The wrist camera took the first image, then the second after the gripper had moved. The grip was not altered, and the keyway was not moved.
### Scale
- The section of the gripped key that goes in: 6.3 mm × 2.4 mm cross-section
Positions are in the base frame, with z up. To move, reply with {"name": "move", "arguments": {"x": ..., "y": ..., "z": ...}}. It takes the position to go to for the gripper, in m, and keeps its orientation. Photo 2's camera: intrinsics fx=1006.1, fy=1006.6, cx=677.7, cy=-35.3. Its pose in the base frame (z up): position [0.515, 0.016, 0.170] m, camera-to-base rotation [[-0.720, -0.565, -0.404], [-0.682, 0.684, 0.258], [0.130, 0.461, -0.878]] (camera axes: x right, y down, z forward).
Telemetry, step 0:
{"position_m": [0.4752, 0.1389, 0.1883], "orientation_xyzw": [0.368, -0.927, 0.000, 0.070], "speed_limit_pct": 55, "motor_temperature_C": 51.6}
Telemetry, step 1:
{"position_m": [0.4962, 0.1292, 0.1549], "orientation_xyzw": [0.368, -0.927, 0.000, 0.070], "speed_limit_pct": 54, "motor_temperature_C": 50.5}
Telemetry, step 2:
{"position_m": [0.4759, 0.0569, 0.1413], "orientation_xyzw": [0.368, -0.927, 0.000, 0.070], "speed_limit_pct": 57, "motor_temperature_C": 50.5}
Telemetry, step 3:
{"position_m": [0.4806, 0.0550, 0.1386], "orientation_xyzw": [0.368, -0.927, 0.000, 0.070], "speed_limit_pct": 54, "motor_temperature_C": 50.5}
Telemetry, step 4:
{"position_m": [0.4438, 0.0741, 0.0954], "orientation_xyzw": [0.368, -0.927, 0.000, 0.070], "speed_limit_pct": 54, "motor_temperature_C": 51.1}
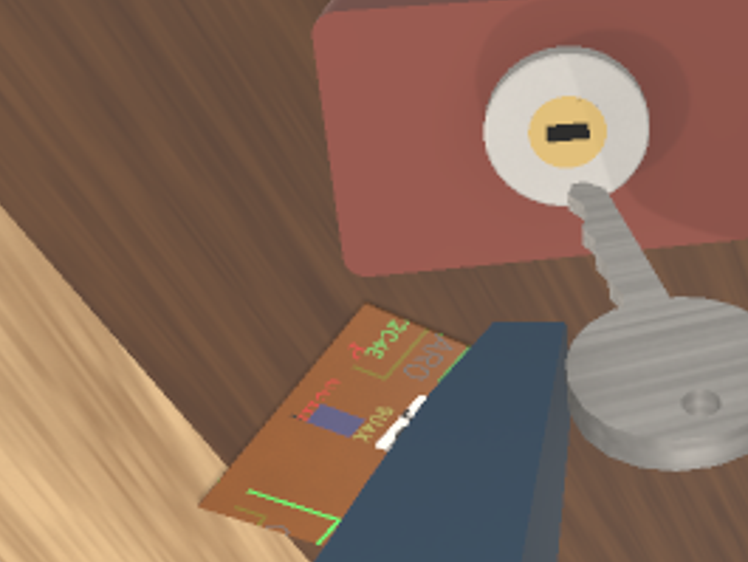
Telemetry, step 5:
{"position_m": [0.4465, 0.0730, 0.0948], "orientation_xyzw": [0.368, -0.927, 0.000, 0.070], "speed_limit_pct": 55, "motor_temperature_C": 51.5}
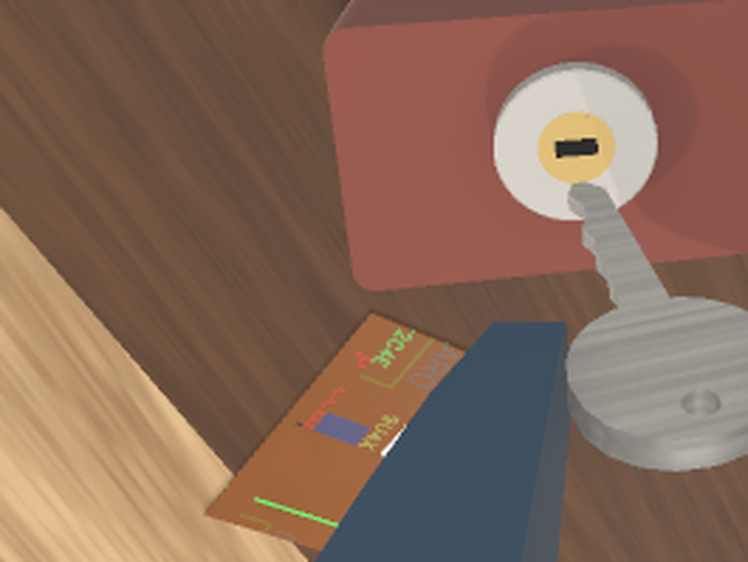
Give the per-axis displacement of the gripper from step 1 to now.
[-0.0497, -0.0562, -0.0601]
